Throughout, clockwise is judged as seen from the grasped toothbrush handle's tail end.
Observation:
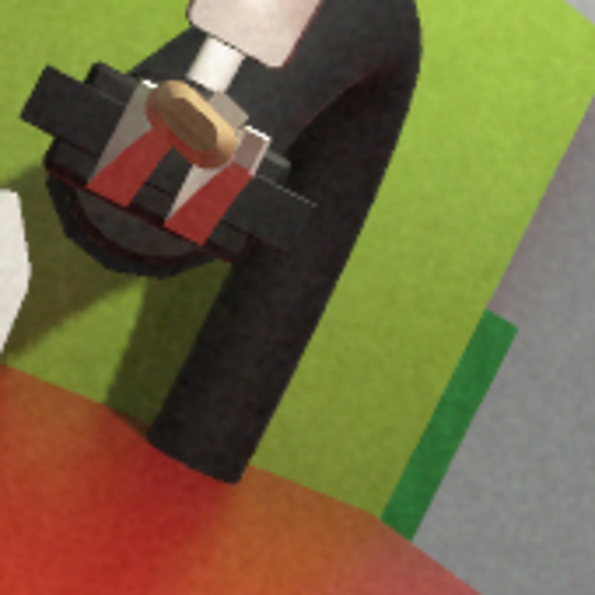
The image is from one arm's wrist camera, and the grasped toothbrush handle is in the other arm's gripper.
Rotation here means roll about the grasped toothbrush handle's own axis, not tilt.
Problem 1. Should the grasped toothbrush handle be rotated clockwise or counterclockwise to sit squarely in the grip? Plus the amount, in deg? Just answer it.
clockwise, 15.8°
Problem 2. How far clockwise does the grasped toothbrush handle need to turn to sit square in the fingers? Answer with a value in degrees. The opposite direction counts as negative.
+15.8
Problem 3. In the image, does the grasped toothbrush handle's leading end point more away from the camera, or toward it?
toward
